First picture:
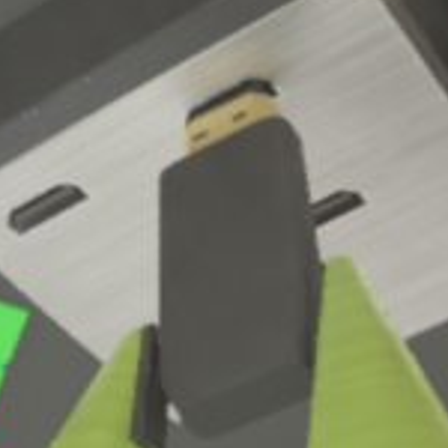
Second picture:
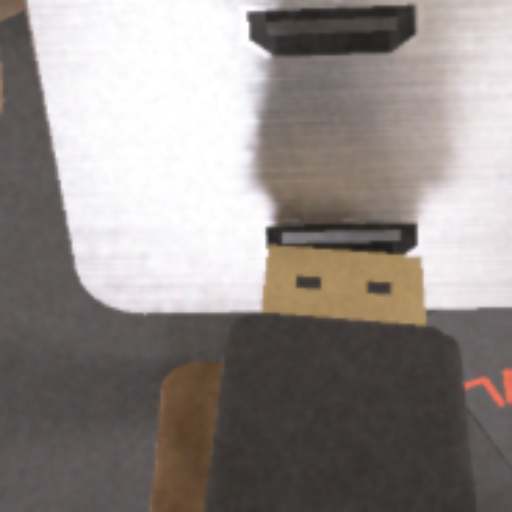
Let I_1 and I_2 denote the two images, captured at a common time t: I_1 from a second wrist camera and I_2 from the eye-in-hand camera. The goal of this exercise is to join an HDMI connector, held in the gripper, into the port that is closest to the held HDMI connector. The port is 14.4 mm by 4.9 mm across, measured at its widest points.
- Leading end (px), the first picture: (226, 119)
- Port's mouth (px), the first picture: (227, 106)
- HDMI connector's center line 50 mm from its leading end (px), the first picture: (249, 400)
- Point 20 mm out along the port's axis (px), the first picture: (225, 202)
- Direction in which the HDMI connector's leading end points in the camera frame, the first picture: [-0.19, -0.58, 0.79]
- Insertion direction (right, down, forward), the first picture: [-0.14, -0.61, 0.78]
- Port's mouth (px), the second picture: (341, 243)
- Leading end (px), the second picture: (343, 266)
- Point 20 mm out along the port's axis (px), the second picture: (353, 436)
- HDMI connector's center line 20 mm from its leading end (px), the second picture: (340, 470)
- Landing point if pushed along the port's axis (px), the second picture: (341, 243)
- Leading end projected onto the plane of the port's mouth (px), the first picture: (227, 106)
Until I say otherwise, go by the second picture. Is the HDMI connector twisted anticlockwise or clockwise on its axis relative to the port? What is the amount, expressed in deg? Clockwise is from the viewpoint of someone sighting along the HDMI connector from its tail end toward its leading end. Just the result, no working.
Clockwise, 4°
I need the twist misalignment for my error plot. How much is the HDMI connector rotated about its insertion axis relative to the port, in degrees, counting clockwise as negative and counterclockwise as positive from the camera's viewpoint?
-4°
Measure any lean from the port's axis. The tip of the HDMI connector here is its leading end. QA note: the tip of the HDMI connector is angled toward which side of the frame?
Right
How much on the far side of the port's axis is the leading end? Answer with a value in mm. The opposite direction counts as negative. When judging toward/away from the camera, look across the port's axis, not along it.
0
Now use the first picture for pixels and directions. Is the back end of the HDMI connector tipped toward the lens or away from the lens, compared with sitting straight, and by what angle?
Toward the lens, 2°
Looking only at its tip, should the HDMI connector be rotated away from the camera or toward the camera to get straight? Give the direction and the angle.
Toward the camera, 2°
